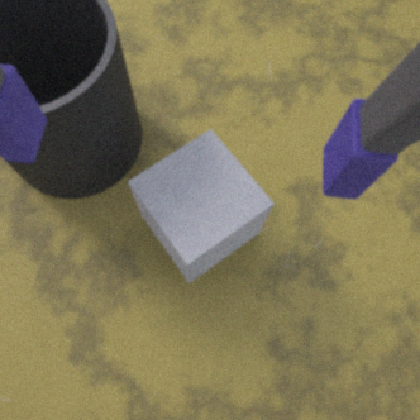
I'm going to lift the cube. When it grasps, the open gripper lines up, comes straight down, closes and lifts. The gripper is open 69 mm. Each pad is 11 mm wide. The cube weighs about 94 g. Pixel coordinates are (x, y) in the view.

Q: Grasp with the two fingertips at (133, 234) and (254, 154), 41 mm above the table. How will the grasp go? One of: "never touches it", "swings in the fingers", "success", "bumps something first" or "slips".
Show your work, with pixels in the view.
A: Way in: clear.
The fingers overlap it by 6 mm from their tips.
Width at the pads: 46 mm
Once gripped, the pads press on it head-on.
Weight: about 94 g
Center of mass: (199, 210), 3 mm horizontally from the middle of where it's gripped
The pads can hold that.
Answer: success
